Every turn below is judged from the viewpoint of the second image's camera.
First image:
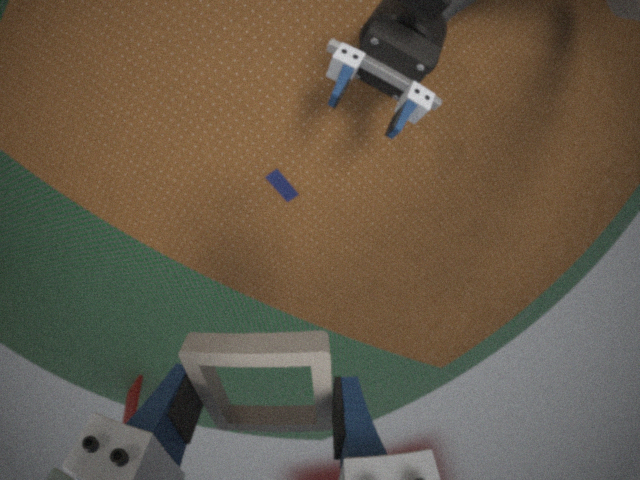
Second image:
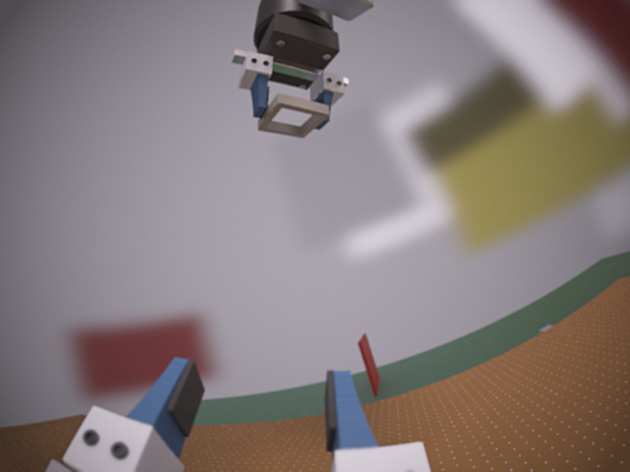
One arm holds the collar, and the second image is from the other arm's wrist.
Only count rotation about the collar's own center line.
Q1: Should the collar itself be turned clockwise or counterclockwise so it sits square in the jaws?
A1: Counterclockwise
